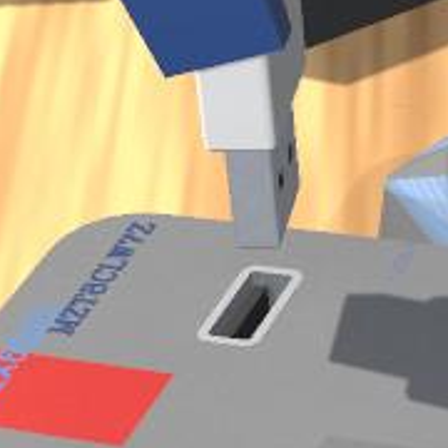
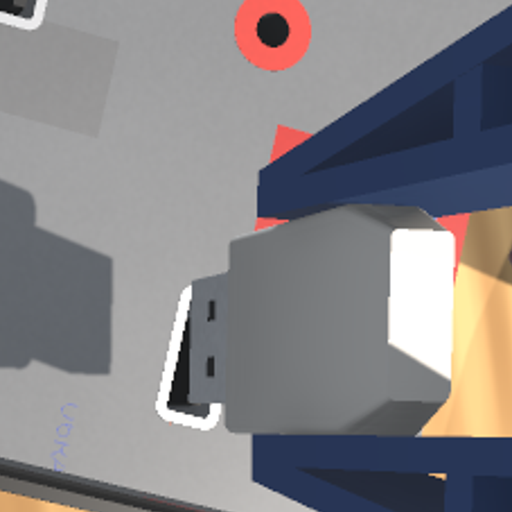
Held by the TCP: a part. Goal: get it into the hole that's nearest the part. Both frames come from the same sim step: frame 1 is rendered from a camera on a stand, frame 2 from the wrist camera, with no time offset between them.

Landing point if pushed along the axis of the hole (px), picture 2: (170, 347)

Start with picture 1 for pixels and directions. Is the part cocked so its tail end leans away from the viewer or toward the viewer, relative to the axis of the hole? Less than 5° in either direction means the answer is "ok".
ok
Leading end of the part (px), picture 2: (211, 342)
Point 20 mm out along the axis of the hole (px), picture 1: (229, 133)

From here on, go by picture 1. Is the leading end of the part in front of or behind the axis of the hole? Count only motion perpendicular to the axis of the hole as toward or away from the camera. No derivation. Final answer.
In front

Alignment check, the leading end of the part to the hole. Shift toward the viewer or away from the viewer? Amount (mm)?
Away, 2 mm
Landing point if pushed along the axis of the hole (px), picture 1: (279, 310)
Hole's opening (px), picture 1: (250, 305)
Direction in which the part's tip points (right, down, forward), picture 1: [0.15, 0.75, 0.65]
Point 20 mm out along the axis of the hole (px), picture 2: (280, 347)
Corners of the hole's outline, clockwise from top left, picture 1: (252, 271), (294, 276), (249, 340), (206, 335)
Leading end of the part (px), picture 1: (268, 217)
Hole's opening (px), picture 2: (199, 357)
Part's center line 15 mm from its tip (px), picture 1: (254, 80)

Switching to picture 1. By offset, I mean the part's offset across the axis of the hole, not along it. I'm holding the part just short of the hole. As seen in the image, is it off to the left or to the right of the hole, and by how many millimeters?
To the right, 3 mm

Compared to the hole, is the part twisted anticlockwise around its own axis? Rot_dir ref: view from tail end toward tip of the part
Yes

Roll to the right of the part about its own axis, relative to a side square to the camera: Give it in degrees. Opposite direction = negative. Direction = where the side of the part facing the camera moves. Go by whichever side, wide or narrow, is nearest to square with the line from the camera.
-13
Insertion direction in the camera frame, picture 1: [0.15, 0.75, 0.65]
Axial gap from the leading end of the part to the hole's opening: 11 mm

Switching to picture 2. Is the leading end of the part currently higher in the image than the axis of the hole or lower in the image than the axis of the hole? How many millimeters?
Higher, 1 mm

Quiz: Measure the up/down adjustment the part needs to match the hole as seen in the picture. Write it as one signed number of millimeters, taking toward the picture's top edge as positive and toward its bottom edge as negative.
-1 mm

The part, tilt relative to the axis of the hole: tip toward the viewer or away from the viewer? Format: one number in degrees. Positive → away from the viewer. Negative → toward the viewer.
0
